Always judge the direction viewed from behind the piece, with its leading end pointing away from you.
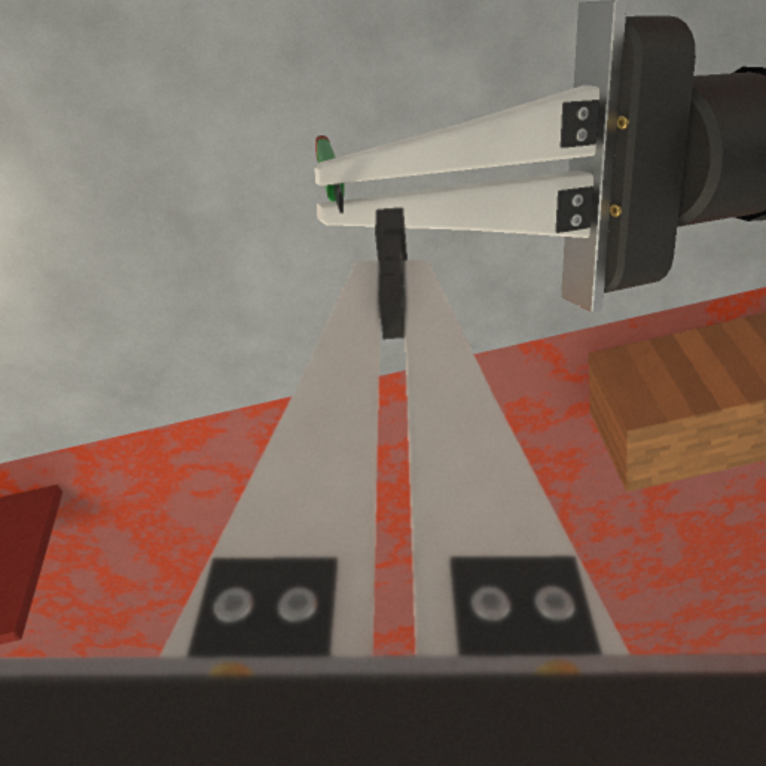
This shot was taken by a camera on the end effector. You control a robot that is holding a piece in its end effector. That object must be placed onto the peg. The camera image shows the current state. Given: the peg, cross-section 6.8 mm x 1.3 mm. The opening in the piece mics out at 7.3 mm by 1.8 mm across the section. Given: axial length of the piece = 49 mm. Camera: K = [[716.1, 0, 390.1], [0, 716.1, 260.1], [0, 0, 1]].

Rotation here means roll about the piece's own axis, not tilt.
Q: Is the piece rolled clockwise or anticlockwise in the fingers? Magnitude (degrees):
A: 5° anticlockwise
